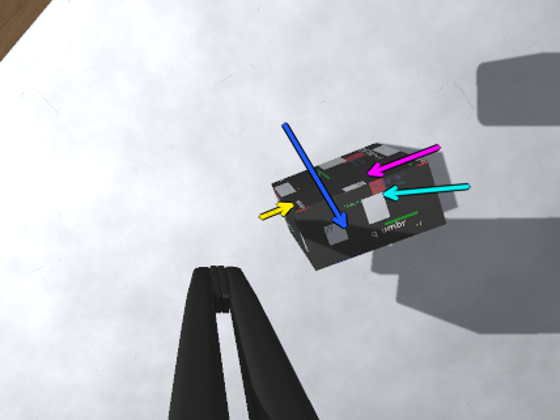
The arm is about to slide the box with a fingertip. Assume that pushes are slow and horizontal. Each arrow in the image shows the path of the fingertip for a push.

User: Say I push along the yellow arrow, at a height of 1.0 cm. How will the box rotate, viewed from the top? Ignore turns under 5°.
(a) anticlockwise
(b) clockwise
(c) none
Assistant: c
